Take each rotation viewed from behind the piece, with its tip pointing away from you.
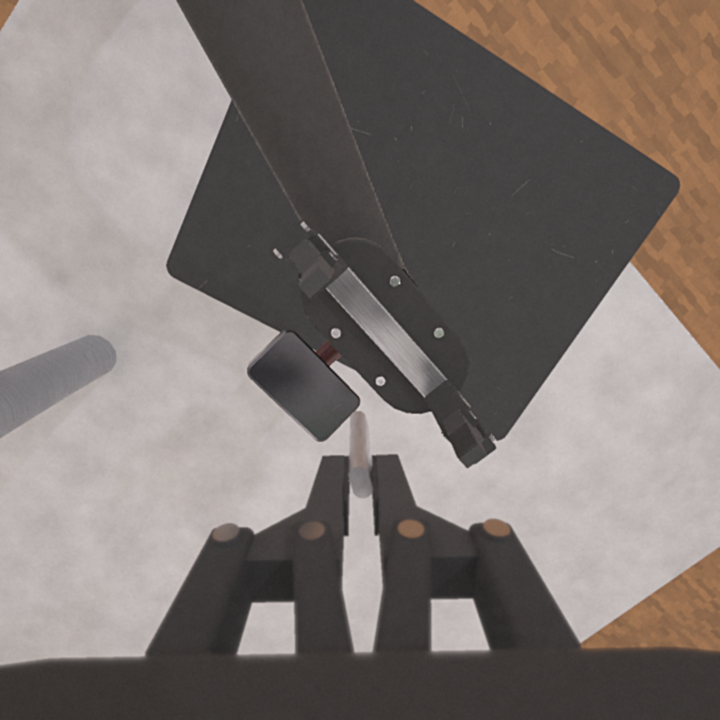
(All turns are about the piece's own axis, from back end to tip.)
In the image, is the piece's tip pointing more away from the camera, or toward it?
away
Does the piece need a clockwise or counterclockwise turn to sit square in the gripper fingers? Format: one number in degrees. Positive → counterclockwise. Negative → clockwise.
-12
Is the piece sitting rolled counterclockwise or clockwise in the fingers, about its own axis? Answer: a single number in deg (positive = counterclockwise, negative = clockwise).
+12
